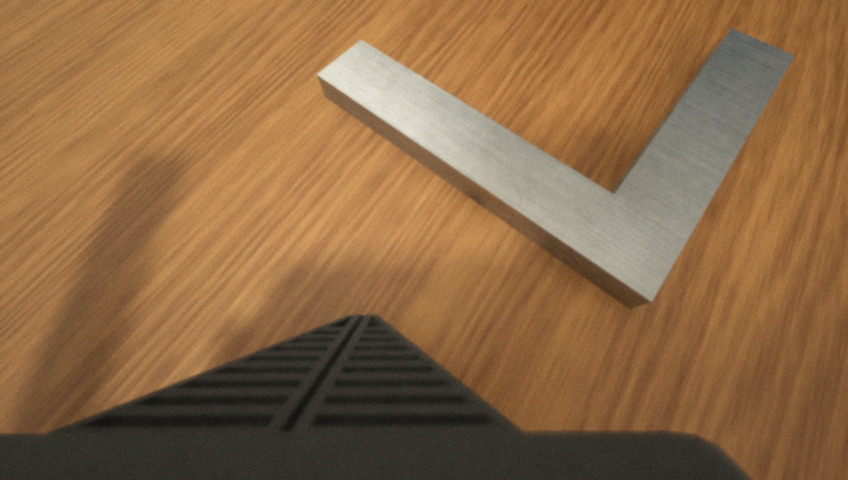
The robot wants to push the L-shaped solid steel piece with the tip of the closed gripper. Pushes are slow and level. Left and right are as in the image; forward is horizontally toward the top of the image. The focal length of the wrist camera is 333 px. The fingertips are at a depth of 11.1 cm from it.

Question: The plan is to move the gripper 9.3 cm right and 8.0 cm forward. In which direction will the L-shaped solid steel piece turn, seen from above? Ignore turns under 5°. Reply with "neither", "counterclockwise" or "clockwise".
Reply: neither

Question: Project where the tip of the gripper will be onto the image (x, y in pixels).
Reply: (598, 129)

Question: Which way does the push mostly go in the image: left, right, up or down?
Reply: right

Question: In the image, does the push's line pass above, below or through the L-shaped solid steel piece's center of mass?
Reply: Through it
